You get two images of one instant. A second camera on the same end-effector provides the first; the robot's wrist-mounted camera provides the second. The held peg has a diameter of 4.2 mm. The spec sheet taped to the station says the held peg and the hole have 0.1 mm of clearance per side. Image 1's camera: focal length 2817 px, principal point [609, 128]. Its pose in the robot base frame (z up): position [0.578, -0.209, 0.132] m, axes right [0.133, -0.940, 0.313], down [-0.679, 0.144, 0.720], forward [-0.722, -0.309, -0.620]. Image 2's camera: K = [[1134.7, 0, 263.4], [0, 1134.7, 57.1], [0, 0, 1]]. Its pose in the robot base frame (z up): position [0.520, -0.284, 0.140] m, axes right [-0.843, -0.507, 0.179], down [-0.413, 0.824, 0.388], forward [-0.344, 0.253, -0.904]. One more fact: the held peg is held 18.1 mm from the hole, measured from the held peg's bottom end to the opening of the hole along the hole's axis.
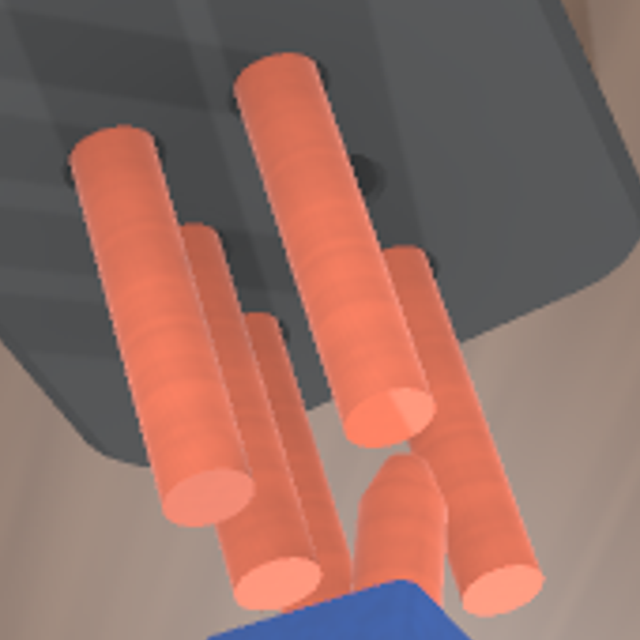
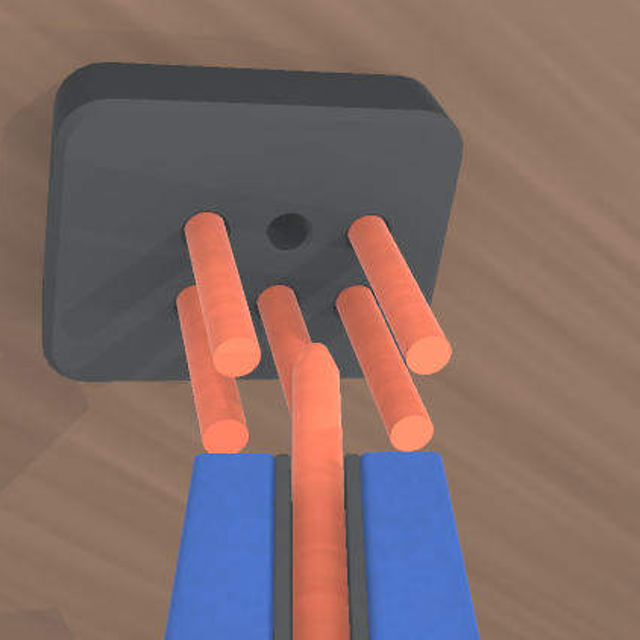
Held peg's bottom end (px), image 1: [406, 467]
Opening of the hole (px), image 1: [338, 188]
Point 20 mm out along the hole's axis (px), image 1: [446, 499]
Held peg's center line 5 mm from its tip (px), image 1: [399, 553]
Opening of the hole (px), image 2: [288, 233]
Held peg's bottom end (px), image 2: [315, 350]
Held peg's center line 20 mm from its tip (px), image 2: [319, 565]
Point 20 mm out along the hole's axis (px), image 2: [333, 352]
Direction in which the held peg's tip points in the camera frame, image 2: [0.02, -0.63, 0.78]
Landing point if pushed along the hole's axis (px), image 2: [277, 243]
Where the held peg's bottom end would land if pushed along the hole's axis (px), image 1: [311, 186]
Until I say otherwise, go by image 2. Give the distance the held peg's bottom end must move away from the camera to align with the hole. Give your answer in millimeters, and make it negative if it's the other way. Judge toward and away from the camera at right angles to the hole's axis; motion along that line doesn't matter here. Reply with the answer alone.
-1
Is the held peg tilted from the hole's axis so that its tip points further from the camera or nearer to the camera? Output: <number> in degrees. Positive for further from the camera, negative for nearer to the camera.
-12
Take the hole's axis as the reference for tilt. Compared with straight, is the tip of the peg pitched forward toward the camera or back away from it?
The tip is pitched forward toward the camera.
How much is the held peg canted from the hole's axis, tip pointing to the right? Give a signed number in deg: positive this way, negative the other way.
15
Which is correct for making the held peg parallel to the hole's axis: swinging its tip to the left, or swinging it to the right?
Left
